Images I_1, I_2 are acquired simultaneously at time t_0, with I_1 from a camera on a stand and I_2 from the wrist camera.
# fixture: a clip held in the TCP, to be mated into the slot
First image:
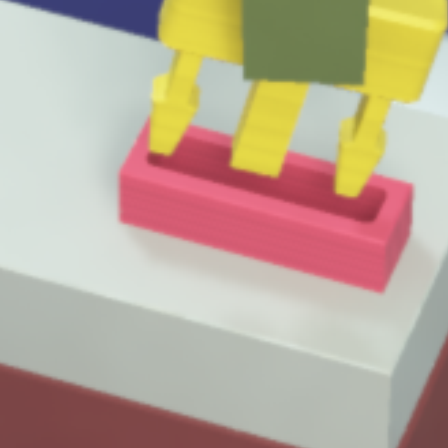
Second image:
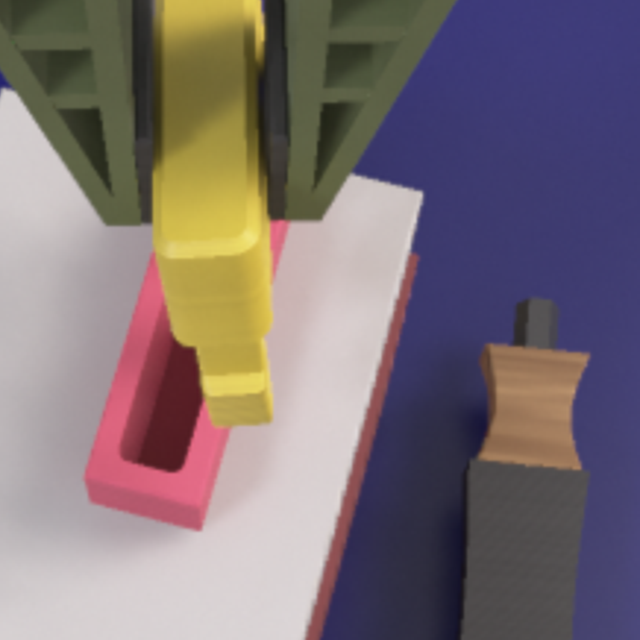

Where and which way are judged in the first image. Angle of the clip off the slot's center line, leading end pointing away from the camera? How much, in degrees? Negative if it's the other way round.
-5
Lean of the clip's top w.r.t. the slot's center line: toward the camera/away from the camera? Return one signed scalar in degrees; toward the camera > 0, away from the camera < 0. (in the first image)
-5
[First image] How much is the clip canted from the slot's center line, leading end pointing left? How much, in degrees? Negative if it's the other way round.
+14
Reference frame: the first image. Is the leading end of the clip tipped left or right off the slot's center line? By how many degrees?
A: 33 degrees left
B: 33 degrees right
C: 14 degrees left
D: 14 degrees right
C
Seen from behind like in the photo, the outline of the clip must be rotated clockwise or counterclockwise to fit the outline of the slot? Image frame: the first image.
clockwise
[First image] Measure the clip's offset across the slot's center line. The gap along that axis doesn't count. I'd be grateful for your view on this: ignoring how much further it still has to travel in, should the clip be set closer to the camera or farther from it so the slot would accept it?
farther
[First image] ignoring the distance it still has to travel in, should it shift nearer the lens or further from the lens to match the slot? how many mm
further from the lens, 5.3 mm
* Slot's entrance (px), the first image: (266, 176)
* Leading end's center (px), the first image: (254, 159)
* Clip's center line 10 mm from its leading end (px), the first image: (271, 109)
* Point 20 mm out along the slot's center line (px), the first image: (268, 80)
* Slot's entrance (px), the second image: (192, 318)
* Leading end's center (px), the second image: (240, 301)
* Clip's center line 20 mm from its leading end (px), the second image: (221, 183)
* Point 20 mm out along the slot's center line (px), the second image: (188, 247)
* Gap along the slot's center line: 8.9 mm
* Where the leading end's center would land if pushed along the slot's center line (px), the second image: (240, 331)
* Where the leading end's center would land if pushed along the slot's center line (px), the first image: (253, 202)
